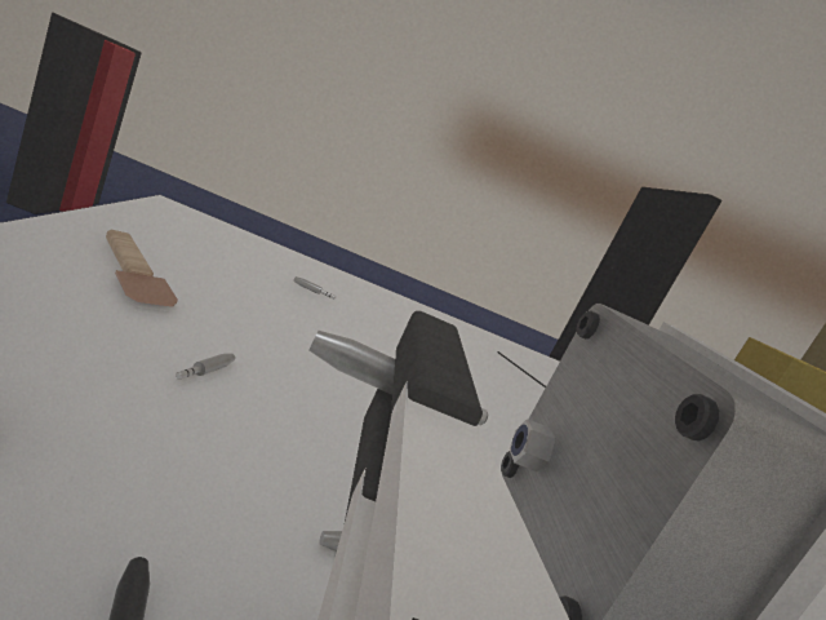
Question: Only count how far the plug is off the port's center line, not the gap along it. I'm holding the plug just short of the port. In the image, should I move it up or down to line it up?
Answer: down

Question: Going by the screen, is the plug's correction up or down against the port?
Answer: The correction is down on the screen.

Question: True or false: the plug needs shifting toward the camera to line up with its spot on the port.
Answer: False

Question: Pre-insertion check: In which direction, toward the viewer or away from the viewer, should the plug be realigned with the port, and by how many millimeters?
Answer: Away from the viewer, 7.9 mm

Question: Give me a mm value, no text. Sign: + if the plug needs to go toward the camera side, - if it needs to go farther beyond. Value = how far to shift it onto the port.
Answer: -7.9

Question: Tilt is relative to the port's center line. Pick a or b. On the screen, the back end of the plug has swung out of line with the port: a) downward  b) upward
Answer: b

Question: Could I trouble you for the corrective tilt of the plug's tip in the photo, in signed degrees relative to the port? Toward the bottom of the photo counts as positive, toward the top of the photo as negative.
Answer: -2°

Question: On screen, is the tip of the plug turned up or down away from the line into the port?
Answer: down
